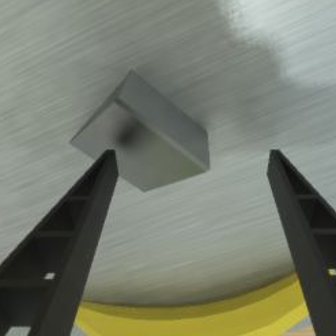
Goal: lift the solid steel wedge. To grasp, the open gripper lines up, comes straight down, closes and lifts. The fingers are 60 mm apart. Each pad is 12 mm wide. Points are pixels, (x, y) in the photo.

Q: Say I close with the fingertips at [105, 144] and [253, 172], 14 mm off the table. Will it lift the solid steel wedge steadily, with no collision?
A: No
